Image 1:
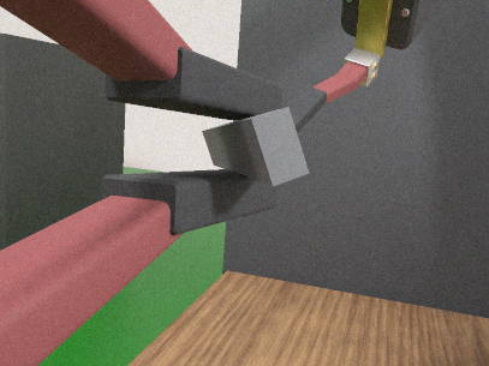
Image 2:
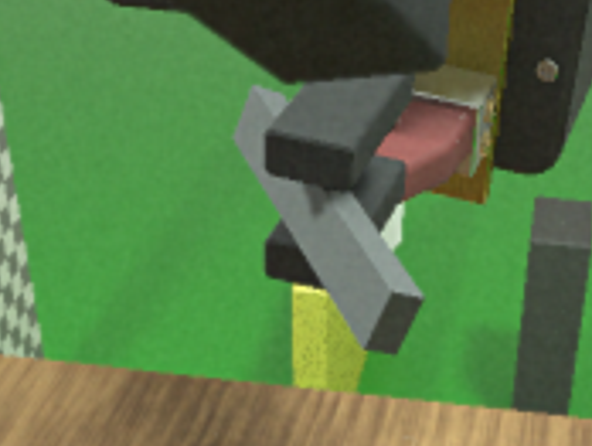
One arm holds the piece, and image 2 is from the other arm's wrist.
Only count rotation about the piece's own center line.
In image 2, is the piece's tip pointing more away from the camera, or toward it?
Toward

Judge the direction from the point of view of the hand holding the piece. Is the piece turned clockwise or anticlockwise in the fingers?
Anticlockwise

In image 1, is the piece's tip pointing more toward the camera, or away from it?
Away

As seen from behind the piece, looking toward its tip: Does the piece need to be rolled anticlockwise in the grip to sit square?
No

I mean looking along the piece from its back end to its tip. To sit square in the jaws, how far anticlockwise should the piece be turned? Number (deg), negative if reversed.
-21
